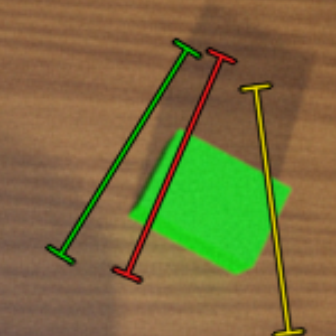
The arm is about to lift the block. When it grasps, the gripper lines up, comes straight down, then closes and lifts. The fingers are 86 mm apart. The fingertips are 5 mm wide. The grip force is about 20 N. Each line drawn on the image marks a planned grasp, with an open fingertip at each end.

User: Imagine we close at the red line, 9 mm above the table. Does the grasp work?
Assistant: Yes.
